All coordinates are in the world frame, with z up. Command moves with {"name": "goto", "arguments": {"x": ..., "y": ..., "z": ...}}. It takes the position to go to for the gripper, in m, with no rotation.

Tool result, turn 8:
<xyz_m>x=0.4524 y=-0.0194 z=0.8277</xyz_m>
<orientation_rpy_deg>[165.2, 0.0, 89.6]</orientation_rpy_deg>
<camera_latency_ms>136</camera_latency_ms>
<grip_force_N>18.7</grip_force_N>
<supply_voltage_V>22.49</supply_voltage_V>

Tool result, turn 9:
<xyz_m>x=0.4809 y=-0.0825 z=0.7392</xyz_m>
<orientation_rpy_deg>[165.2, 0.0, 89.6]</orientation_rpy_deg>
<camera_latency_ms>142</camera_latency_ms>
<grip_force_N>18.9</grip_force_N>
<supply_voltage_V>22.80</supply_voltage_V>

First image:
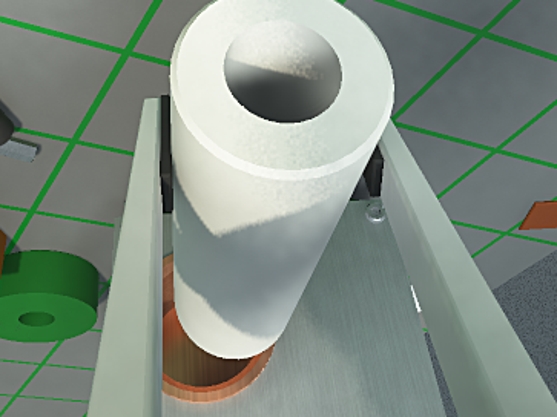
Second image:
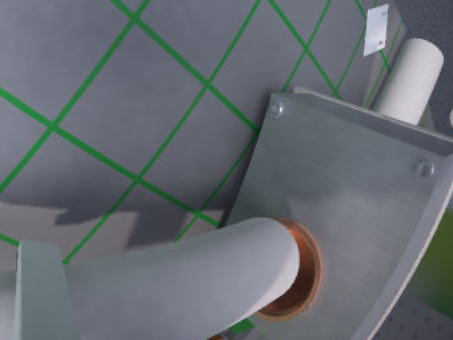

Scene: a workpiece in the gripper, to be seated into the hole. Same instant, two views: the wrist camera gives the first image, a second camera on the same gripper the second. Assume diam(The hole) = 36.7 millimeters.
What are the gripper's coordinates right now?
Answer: x=0.4809 y=-0.0825 z=0.7392
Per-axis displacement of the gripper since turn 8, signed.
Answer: x=0.0285 y=-0.0631 z=-0.0885
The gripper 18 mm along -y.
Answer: {"name": "goto", "arguments": {"x": 0.4809, "y": -0.1005, "z": 0.7392}}
